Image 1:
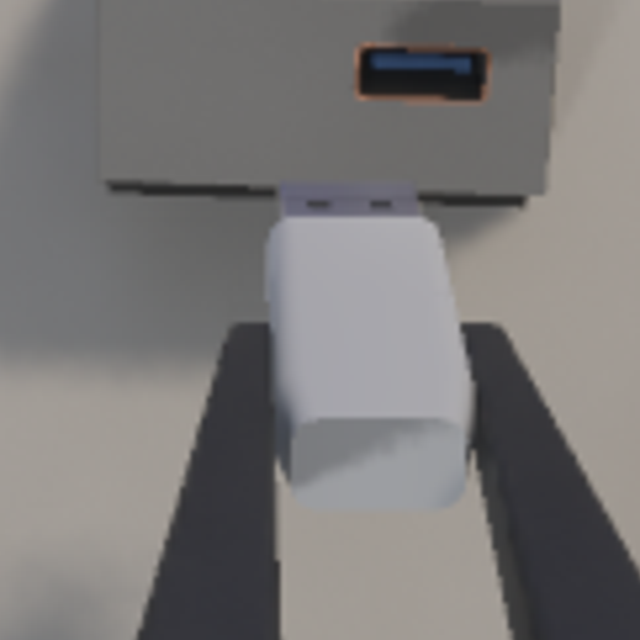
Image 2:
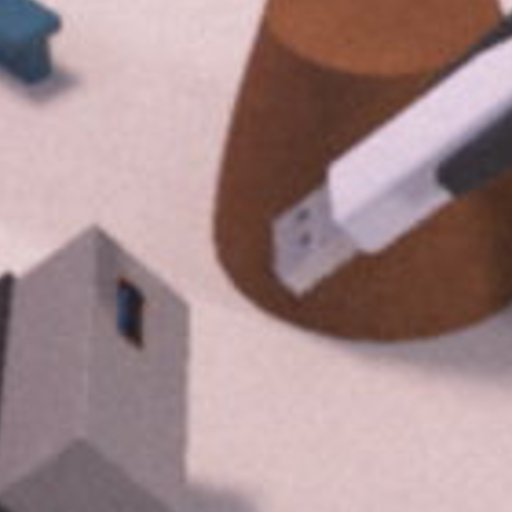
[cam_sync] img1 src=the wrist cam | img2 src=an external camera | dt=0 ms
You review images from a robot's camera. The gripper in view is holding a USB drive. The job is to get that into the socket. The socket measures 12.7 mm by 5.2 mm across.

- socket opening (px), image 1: (421, 73)
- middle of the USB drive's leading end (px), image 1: (346, 204)
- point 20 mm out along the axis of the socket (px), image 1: (432, 150)
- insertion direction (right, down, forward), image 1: [0.03, -0.36, 0.93]
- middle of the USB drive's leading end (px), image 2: (285, 259)
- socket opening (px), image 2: (130, 312)
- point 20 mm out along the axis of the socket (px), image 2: (234, 241)
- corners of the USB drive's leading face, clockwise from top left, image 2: (271, 223), (293, 240), (298, 295), (276, 277)
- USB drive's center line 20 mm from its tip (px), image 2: (393, 179)
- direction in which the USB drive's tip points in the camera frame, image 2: [-0.74, 0.57, 0.35]
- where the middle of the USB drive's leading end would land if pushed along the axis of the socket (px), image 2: (139, 357)
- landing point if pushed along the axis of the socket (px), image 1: (342, 92)
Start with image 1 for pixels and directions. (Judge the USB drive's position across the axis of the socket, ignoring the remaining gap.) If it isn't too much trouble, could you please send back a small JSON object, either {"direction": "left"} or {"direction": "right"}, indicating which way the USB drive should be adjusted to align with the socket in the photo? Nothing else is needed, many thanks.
{"direction": "right"}
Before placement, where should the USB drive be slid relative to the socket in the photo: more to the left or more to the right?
It should be slid more to the right.
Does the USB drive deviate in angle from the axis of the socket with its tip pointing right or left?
left
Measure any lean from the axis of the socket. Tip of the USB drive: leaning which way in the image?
Left
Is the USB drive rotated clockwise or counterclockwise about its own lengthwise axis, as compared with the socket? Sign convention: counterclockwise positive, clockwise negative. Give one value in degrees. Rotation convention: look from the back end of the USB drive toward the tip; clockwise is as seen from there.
1
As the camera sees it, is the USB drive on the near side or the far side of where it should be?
the far side
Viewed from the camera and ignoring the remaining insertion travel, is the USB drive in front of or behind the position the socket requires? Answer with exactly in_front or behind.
behind
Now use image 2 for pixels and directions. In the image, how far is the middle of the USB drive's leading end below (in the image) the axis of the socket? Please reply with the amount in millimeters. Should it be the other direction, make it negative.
6.1
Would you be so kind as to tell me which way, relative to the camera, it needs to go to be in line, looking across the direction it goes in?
Away from the camera
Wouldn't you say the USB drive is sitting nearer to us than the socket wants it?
Yes
